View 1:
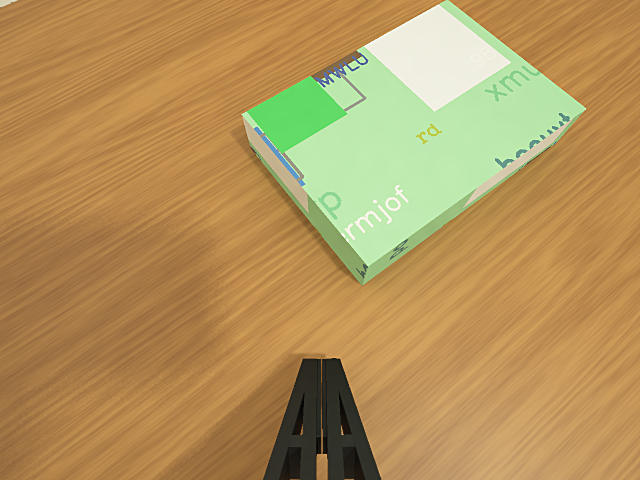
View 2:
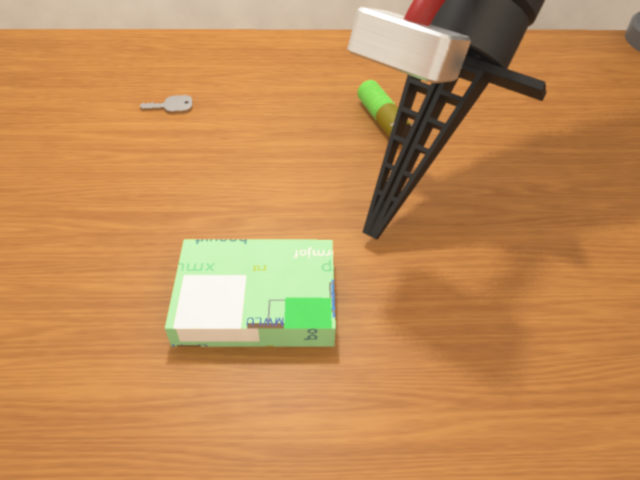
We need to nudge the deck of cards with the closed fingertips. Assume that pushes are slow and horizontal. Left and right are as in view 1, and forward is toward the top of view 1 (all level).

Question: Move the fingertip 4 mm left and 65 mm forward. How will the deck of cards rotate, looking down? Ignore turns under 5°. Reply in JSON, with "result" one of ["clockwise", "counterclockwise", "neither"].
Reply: {"result": "clockwise"}

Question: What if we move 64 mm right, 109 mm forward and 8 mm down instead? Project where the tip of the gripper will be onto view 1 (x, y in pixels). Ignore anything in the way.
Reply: (476, 90)
